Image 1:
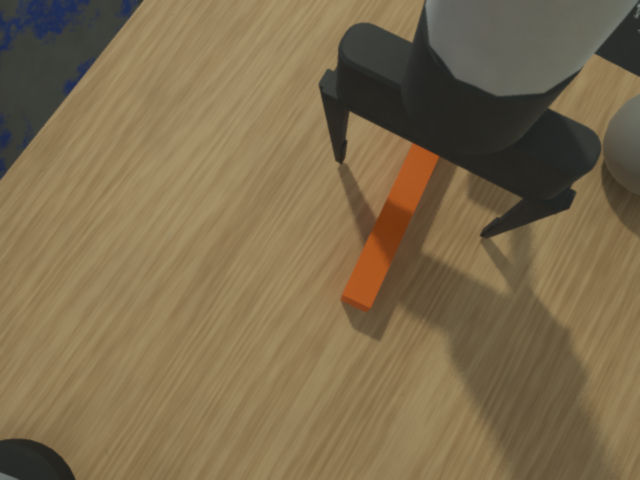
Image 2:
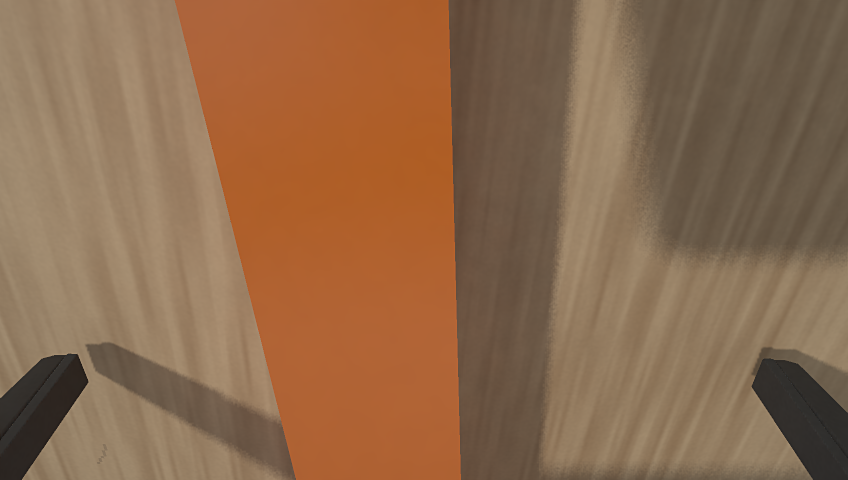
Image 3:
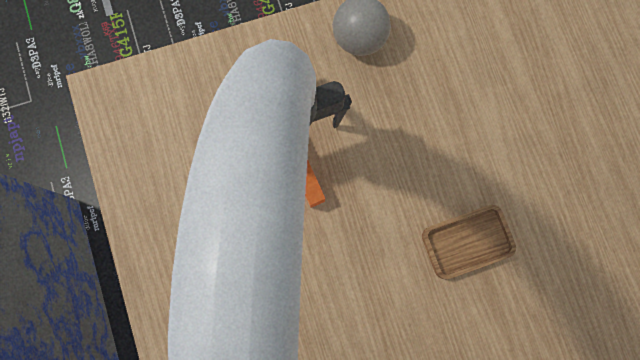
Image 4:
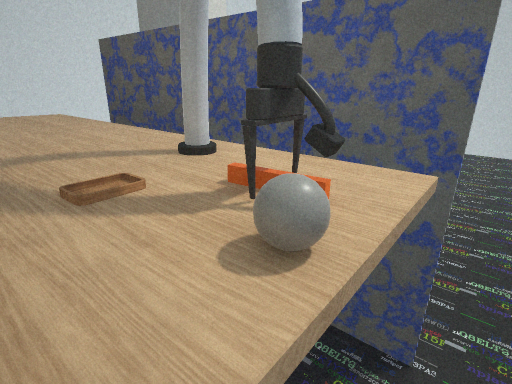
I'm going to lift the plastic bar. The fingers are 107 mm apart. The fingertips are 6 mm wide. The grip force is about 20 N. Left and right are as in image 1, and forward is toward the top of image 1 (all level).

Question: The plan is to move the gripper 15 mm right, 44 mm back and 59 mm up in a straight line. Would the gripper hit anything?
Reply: No.
